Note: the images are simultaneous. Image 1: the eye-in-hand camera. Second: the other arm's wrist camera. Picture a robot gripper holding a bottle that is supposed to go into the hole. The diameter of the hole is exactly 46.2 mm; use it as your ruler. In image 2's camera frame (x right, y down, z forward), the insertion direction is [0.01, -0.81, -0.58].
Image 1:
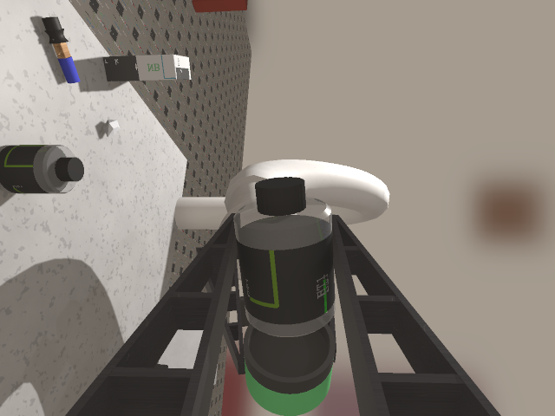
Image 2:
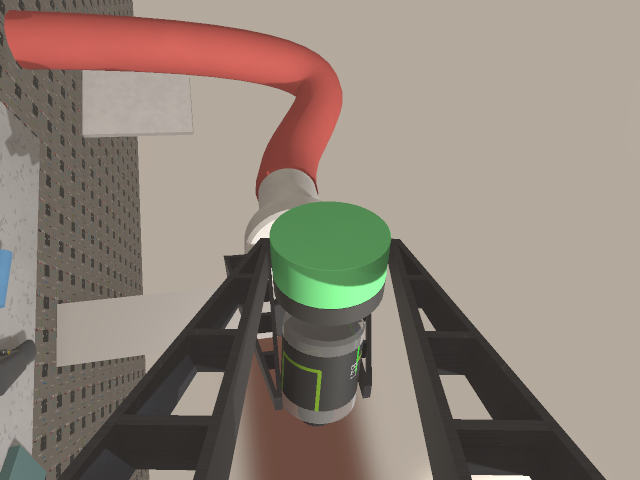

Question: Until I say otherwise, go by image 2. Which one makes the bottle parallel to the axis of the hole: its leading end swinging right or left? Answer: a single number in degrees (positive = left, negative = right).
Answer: +3
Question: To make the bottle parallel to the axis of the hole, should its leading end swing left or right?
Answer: left
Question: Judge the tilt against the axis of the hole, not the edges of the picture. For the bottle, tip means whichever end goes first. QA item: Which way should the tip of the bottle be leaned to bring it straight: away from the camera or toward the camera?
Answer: The tip should be leaned 14° toward the camera.
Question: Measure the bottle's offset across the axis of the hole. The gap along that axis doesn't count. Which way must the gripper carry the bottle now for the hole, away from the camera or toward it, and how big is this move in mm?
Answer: Toward the camera, 8.6 mm.
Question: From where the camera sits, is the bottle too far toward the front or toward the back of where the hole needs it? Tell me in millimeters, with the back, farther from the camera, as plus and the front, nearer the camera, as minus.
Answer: +8.6 mm
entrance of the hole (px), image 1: x=289, y=339
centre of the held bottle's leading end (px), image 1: x=290, y=310
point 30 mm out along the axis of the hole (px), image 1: x=290, y=301
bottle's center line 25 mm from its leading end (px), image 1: x=286, y=265
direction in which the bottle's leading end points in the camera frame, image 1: [0.09, 0.95, 0.29]
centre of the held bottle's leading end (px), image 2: x=324, y=318
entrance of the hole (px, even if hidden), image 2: x=328, y=284
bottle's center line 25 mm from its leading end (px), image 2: x=320, y=356
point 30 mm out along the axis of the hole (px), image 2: x=327, y=327
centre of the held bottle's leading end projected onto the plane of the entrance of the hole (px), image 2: x=325, y=272
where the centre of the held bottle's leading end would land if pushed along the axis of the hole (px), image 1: x=289, y=353
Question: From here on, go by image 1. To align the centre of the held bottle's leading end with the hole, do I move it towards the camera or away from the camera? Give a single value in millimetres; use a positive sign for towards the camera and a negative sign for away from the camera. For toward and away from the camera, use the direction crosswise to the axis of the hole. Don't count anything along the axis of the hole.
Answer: -8.8
